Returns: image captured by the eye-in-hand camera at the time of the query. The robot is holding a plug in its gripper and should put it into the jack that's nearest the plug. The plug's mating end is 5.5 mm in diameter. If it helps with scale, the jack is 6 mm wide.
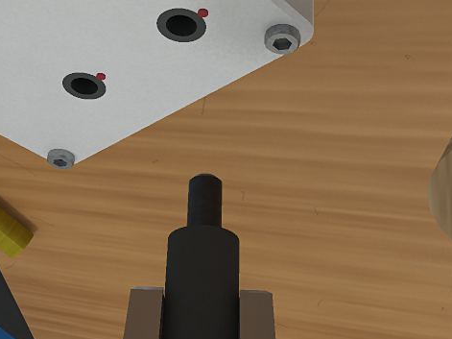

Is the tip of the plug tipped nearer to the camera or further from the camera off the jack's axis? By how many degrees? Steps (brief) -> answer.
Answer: If it were straight, the plug would be seen about 60° from end-on
It's seen about 61° from end-on
Its back end leans 61 - 60 = 1° further from the camera, so its tip points nearer to the camera
So: nearer, 1°

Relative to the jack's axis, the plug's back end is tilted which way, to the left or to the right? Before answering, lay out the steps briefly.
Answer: Tip at (205, 179)
20 mm back along its center line: (201, 295)
If it were straight, that would be at (194, 294)
The difference has a component of 6.8 px to the right
At about 6.68 px/mm, that's 6.8 / 6.68 = 1.0 mm
Its back end leans asin(1.0 / 20) = 3° that way, so its tip points to the left
So: right

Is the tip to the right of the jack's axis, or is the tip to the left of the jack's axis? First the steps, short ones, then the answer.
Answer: Tip at (205, 179), jack at (181, 25)
Gap along the axis ≈ 33.4 mm
Pushed straight in, it lands at (219, 26)
Its miss has a component of 38.3 px to the right
Scale that way ≈ 5.27 px/mm
Offset = 38.3 / 5.27 = 7.3 mm
So: right
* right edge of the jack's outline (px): (196, 27)
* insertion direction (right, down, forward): [0.09, -0.83, 0.55]
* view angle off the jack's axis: 48°
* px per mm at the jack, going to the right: 5.3
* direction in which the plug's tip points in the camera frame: [0.04, -0.84, 0.54]
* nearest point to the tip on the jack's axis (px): (161, 176)
